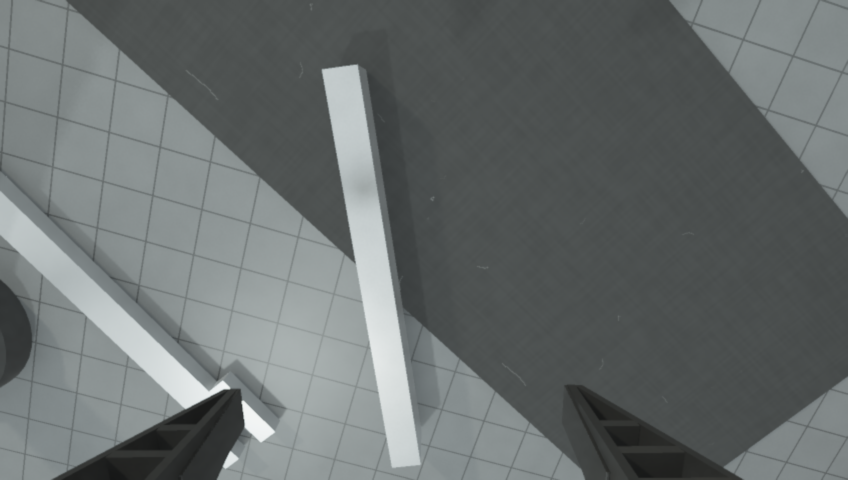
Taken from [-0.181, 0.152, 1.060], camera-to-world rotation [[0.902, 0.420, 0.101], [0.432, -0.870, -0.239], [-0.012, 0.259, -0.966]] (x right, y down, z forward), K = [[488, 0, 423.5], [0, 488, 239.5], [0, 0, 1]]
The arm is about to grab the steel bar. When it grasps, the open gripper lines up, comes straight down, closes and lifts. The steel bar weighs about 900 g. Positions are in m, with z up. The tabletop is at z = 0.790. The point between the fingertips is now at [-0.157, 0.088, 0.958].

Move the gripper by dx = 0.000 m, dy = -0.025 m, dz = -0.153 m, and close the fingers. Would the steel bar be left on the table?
No.

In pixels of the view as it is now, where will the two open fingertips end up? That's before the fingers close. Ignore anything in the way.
[329, 279] and [466, 277]

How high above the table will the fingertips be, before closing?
0.015 m
